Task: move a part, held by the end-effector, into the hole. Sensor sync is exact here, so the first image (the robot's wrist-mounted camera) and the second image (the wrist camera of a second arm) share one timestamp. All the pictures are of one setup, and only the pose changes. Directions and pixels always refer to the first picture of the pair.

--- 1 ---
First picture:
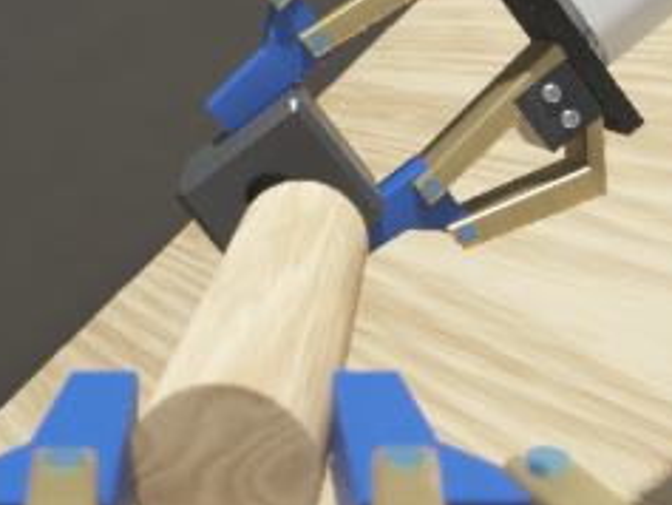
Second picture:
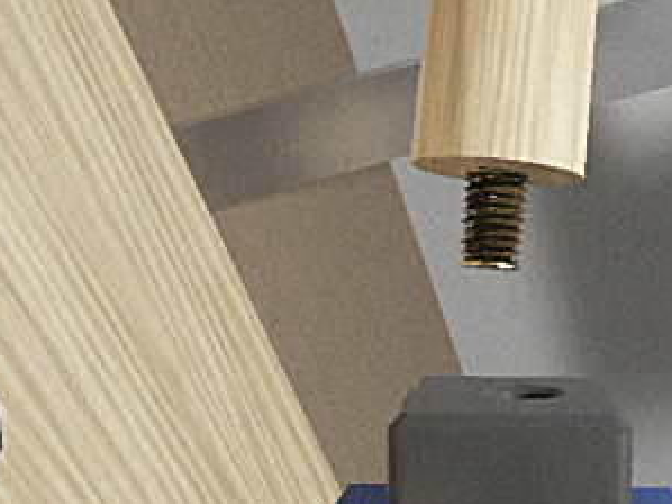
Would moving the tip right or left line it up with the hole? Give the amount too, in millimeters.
8.5 mm left

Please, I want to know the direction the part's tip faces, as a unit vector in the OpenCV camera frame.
[0.13, -0.22, 0.97]

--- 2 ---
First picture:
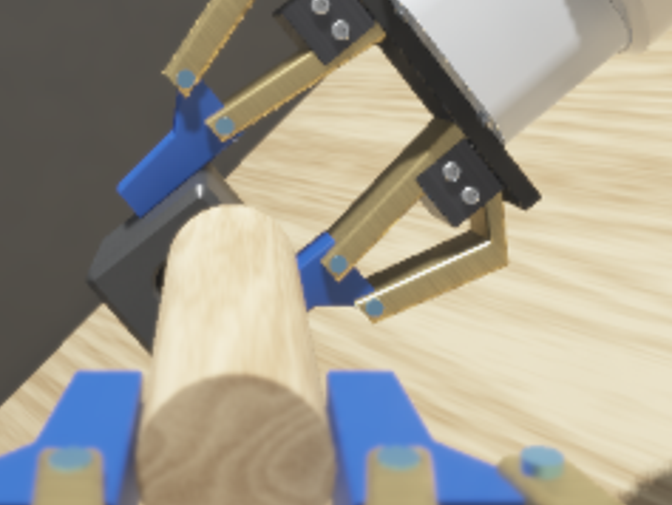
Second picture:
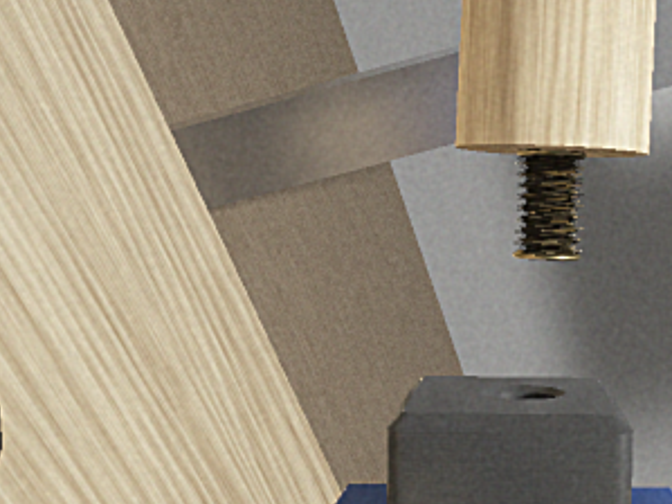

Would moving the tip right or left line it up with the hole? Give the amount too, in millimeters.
11.2 mm left

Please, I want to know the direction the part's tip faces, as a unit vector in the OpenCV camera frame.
[-0.03, -0.16, 0.99]

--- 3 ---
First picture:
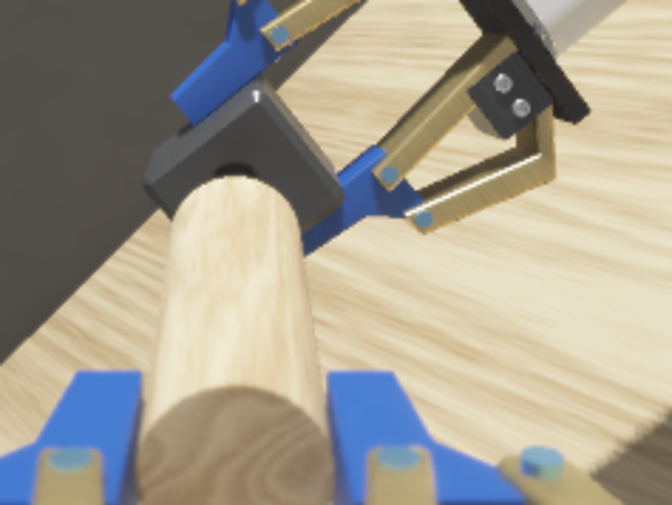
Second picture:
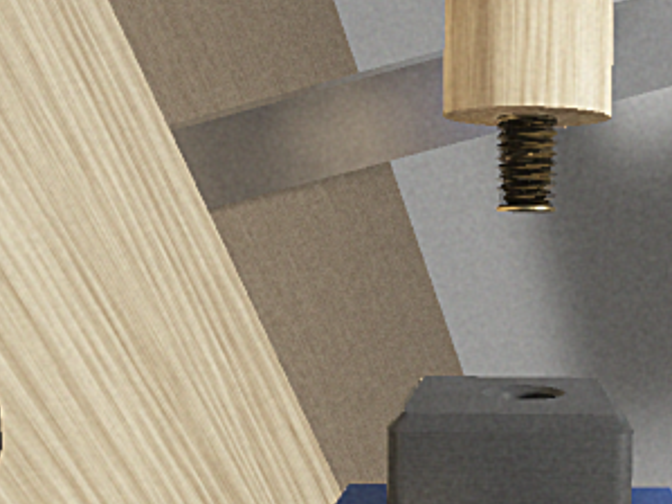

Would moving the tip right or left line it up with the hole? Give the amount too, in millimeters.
0.0 mm

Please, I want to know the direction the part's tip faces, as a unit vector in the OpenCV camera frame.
[-0.02, -0.23, 0.97]

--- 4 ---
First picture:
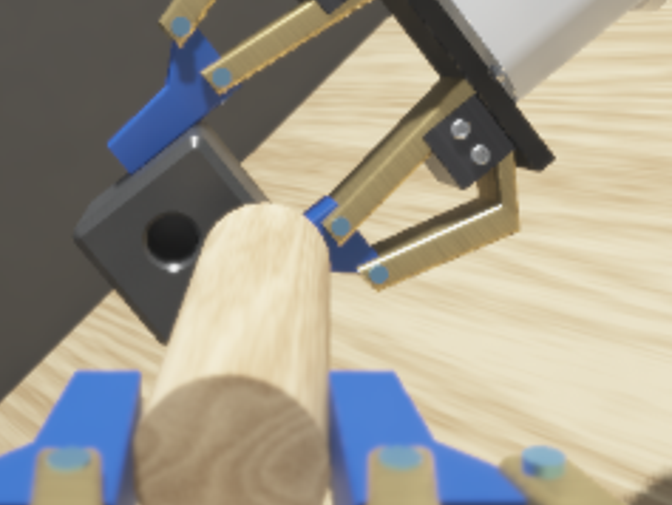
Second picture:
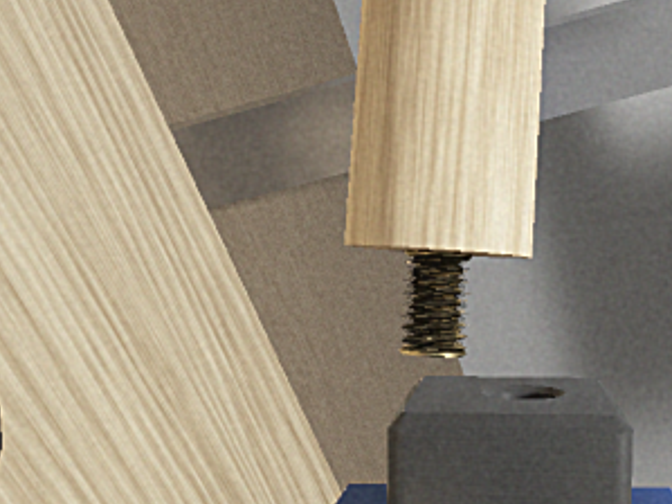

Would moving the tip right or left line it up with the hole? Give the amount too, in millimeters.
21.2 mm left

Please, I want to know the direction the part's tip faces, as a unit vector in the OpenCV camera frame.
[0.05, -0.16, 0.99]
